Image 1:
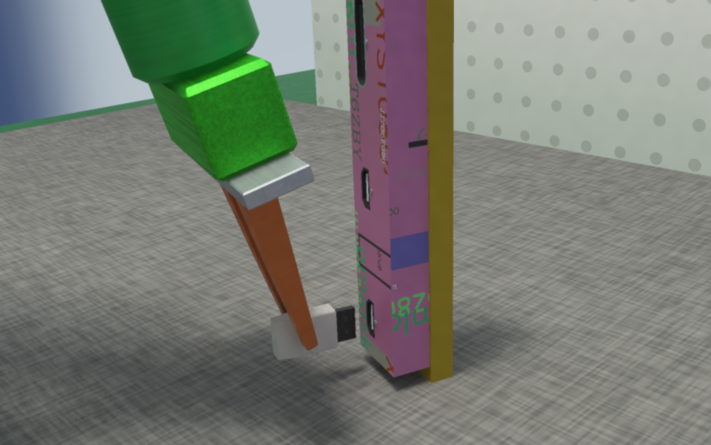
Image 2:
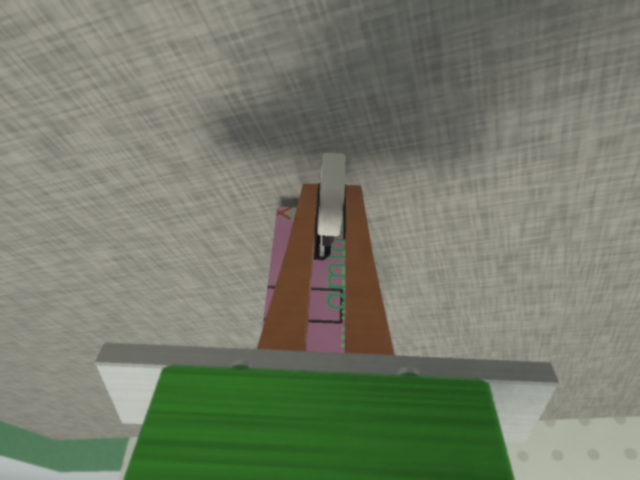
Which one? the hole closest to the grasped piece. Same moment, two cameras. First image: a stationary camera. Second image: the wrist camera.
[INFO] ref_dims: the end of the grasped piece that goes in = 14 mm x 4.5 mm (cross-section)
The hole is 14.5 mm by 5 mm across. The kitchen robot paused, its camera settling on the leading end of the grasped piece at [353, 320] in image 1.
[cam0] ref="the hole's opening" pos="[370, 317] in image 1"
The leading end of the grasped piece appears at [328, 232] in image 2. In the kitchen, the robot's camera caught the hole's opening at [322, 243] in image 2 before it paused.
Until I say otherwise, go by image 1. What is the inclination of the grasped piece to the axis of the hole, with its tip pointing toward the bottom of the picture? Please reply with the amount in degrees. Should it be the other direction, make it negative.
1
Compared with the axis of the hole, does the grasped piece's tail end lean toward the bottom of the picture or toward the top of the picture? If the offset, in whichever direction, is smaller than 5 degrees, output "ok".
ok
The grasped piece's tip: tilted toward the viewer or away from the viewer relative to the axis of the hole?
Toward
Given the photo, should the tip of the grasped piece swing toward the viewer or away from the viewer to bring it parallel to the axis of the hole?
Away
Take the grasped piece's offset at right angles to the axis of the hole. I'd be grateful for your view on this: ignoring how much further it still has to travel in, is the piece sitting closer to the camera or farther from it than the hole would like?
farther
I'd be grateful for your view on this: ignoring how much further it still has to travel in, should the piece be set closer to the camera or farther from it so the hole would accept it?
closer
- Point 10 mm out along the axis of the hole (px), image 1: [348, 323]
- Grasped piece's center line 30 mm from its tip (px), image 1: [285, 336]
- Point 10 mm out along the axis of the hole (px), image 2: [322, 228]
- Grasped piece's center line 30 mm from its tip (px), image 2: [332, 179]
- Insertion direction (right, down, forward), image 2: [-0.01, 0.58, 0.81]
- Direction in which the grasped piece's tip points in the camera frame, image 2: [-0.04, 0.58, 0.81]
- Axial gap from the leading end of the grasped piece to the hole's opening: 6.7 mm
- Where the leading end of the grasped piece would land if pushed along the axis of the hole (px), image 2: [327, 241]
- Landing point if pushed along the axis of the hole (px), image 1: [368, 317]
